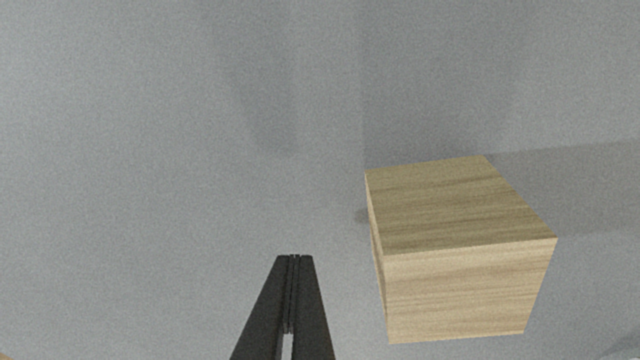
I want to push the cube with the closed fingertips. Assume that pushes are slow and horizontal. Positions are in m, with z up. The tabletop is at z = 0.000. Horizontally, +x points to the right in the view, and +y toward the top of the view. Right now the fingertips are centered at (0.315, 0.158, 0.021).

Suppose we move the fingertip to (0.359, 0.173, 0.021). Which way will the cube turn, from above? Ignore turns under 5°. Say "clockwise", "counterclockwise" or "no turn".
clockwise

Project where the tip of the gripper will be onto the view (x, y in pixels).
(425, 229)

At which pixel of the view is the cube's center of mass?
(437, 245)

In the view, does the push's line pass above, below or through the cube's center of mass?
Above it
